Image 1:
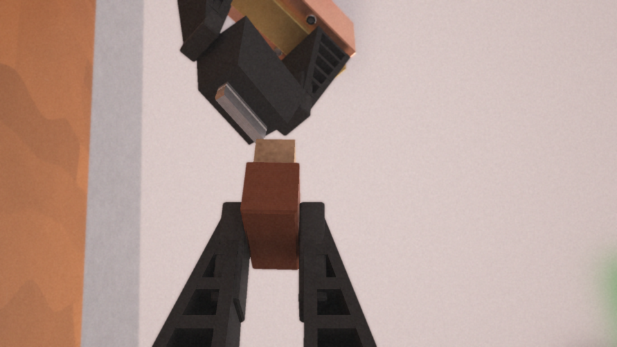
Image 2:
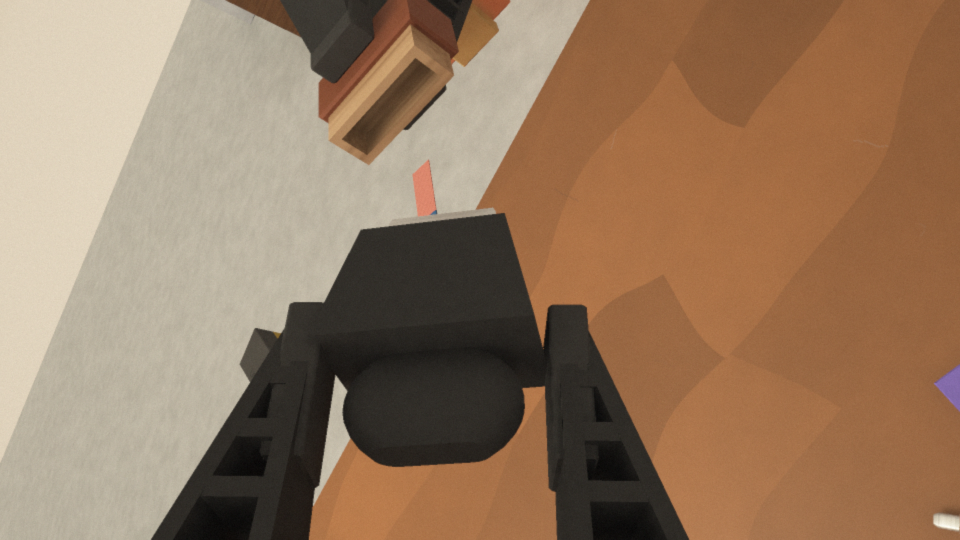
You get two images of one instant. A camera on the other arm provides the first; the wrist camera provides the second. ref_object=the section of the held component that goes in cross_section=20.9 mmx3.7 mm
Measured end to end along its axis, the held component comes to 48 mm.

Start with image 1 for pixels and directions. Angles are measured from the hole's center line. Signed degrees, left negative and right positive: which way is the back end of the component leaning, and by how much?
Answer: +3°
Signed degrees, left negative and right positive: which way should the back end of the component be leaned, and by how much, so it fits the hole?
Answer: -3°
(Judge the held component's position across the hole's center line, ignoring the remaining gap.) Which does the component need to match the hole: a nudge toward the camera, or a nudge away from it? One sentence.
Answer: It needs a nudge toward the camera.
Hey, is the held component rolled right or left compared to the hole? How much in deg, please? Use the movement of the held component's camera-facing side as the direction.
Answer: left, 35°
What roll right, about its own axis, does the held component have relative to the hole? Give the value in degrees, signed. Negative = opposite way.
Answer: -35
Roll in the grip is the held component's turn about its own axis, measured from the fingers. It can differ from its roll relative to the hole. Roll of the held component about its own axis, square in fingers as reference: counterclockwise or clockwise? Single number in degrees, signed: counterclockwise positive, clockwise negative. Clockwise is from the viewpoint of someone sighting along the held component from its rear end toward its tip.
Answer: 11
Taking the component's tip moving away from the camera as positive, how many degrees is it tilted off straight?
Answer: -12°
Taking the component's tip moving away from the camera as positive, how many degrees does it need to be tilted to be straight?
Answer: 12°
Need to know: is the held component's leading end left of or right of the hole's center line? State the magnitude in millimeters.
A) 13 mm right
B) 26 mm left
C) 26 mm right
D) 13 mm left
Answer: D
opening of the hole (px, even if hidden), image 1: [278, 170]
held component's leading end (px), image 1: [240, 120]
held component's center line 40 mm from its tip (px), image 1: [255, 62]
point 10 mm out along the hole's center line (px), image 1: [280, 144]
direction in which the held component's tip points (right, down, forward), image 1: [-0.04, 0.64, -0.76]
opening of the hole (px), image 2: [390, 108]
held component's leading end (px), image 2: [444, 219]
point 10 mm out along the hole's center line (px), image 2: [393, 137]
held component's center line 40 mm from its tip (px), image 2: [433, 407]
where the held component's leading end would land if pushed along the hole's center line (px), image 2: [432, 151]
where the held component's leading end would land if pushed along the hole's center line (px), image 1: [232, 175]
